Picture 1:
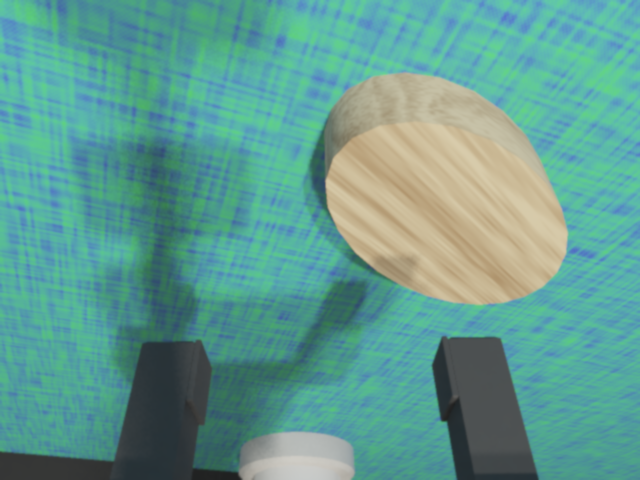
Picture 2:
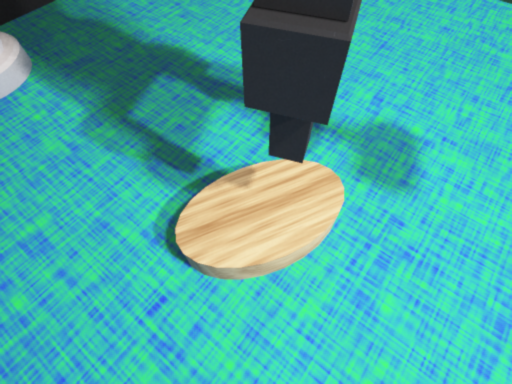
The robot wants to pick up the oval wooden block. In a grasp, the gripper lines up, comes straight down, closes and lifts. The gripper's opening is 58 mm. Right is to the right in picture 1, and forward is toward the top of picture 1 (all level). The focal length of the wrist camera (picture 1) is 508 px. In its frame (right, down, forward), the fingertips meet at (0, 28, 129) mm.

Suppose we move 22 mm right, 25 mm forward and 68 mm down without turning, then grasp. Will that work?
No

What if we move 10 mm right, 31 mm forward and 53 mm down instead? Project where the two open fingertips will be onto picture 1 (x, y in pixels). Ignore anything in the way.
(248, 123) and (460, 120)

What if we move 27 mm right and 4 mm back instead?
(312, 360) and (535, 357)
